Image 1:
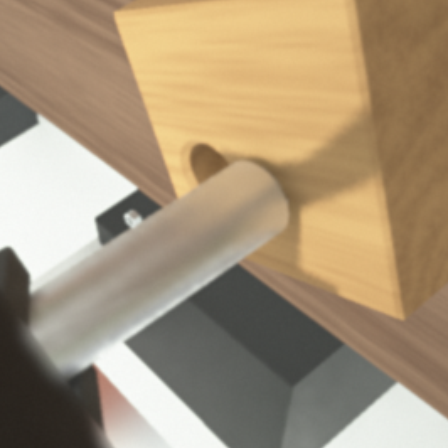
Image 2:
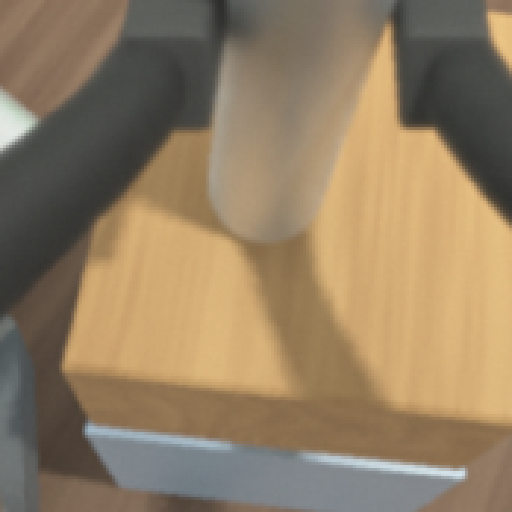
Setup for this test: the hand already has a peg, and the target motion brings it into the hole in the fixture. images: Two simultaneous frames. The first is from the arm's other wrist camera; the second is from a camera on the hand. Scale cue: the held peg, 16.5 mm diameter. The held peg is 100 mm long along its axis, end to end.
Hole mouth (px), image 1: (210, 179)
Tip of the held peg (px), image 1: (262, 194)
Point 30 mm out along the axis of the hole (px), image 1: (105, 251)
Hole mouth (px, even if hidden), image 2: (276, 76)
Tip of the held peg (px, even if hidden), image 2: (266, 187)
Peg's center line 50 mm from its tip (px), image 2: (302, 27)
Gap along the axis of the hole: 1.4 mm
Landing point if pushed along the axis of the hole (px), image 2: (266, 190)
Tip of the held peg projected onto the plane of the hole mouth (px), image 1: (266, 190)
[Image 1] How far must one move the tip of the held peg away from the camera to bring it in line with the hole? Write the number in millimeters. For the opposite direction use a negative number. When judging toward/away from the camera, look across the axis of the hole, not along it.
15.3
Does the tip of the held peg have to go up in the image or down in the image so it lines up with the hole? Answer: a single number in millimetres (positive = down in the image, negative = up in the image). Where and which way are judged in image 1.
-8.8
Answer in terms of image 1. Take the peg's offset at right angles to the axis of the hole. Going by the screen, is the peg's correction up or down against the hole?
The correction is up on the screen.
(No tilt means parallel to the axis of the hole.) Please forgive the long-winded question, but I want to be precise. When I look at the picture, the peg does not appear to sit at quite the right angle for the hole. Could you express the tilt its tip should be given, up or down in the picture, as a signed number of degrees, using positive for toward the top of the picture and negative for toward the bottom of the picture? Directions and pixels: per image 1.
+2°
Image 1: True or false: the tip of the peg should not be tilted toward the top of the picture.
False
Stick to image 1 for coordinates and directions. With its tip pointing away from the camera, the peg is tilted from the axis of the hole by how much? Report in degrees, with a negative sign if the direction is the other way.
1
